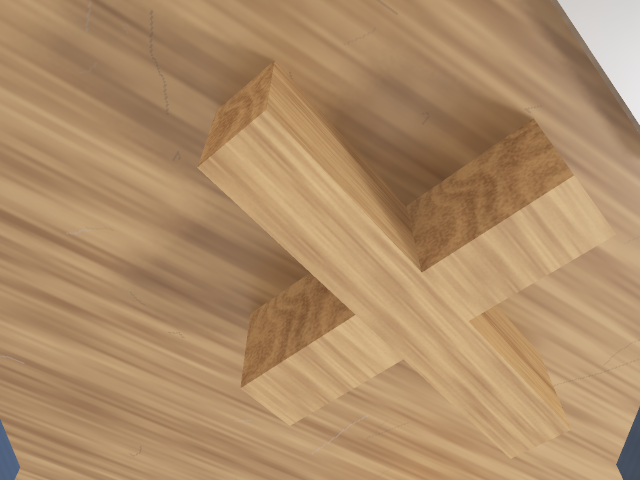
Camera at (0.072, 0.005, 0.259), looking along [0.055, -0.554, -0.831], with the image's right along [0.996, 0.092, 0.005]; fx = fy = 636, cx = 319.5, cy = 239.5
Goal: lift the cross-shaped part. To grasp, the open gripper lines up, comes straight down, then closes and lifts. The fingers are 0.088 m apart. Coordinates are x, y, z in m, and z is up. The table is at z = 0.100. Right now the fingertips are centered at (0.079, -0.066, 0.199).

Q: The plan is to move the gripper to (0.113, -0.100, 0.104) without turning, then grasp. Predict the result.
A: It's held firmly, and lifts cleanly.
